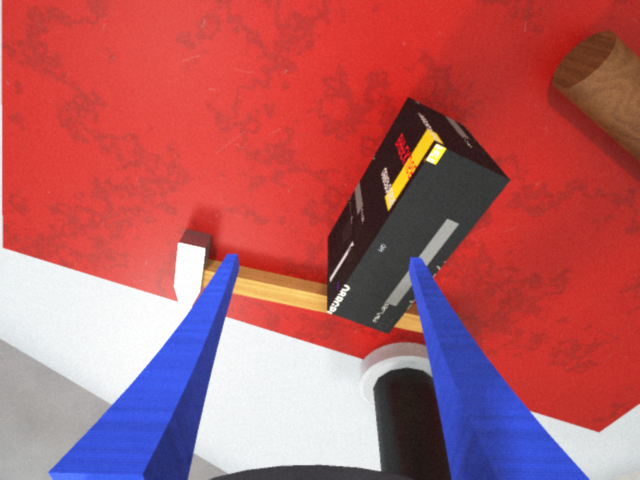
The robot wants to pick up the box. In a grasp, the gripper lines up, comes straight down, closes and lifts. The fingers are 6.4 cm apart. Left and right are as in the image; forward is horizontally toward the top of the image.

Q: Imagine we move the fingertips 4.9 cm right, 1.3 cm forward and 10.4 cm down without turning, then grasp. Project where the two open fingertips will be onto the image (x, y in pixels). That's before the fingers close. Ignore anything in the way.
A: [356, 134] and [469, 136]

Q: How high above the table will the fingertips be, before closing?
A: 5.9 cm

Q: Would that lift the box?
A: No
